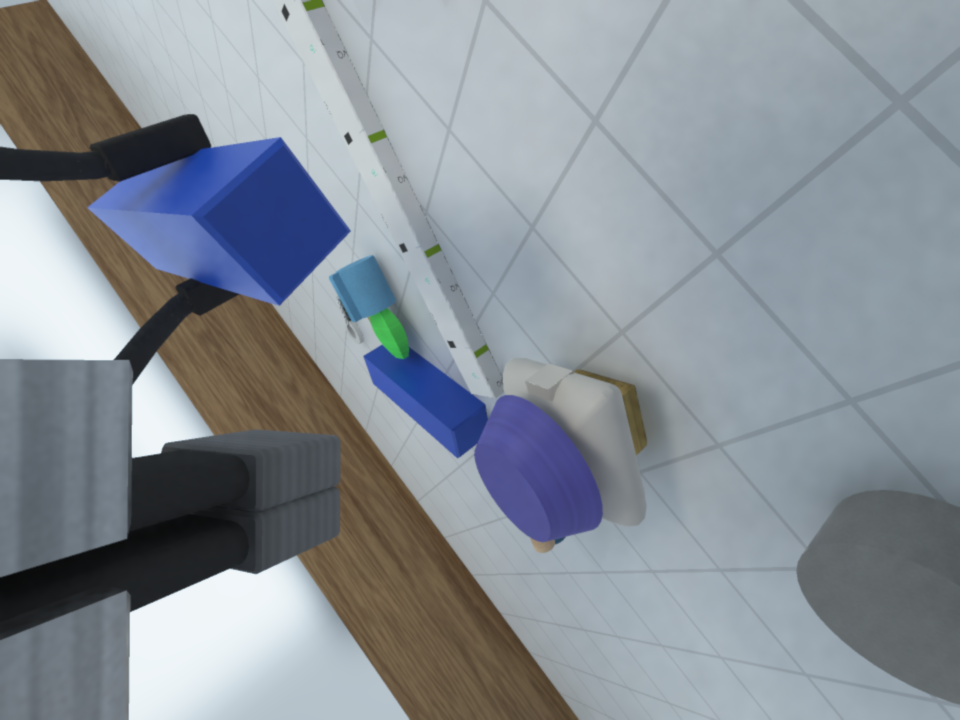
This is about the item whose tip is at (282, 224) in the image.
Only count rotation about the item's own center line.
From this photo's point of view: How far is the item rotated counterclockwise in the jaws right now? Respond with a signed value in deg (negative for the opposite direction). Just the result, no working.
16
